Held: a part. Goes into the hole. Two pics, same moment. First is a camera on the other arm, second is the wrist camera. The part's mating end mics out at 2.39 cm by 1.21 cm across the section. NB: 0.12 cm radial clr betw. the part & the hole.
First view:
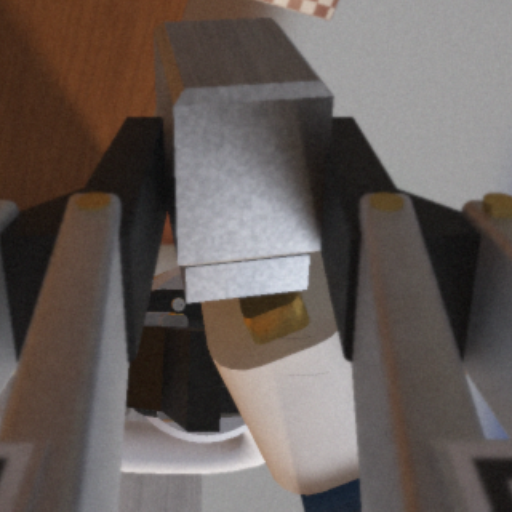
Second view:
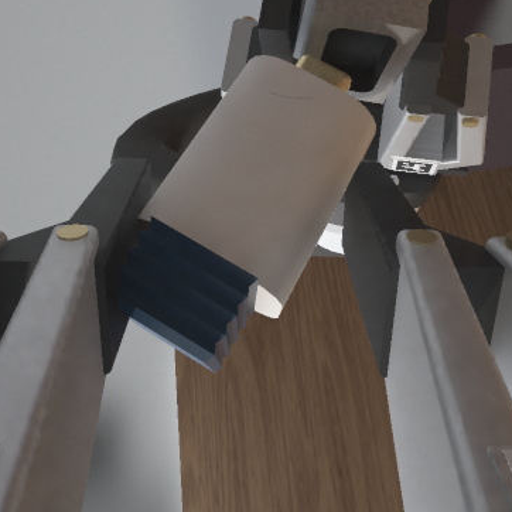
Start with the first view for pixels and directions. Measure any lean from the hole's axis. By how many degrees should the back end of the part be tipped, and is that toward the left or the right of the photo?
21°, toward the left.

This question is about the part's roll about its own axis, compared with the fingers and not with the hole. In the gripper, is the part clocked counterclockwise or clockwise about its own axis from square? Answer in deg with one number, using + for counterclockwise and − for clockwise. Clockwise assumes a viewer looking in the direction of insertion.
0

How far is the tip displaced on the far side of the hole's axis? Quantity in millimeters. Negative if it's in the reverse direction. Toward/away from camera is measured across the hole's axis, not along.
-1.9

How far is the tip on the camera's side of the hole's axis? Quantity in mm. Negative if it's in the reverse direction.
1.9

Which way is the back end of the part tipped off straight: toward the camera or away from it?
The back end is tipped away from the camera.

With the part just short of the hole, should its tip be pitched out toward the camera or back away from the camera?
Back away from the camera

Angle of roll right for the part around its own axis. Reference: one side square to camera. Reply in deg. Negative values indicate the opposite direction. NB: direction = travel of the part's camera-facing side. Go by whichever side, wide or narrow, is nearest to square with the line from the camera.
-6
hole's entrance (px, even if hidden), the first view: (230, 241)
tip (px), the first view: (260, 272)
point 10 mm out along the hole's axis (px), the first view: (230, 280)
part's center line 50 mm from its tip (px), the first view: (328, 419)
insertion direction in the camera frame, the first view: [0.02, -0.90, -0.44]
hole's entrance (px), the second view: (352, 63)
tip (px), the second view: (321, 89)
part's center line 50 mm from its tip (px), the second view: (204, 280)
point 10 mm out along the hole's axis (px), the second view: (348, 103)
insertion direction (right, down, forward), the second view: [0.16, -0.93, 0.32]
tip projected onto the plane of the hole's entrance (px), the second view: (325, 65)
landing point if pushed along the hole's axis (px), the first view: (261, 247)

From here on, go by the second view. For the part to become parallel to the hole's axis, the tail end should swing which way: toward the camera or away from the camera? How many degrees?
away, 3°

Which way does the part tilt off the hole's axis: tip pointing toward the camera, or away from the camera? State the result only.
away
